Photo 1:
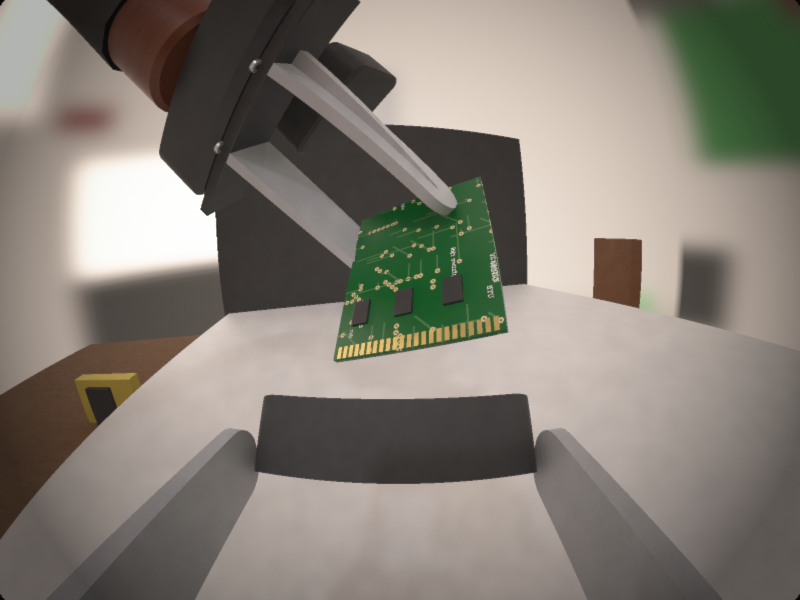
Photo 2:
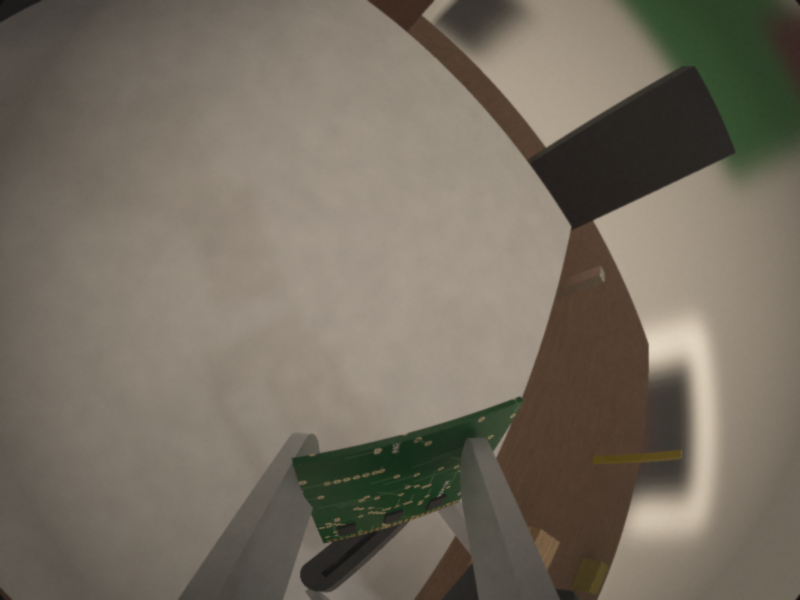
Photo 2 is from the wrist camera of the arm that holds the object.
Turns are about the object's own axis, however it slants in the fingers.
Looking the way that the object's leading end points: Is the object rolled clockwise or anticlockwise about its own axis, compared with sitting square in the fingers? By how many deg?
Anticlockwise, 23 deg
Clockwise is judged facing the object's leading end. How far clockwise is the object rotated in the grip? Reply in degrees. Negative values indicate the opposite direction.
23
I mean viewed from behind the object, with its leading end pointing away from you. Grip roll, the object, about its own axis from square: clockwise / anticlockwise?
Anticlockwise
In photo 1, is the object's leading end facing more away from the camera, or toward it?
Toward
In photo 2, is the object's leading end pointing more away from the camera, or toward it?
Away
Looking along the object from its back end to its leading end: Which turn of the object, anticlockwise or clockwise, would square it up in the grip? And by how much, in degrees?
Clockwise, 23 deg
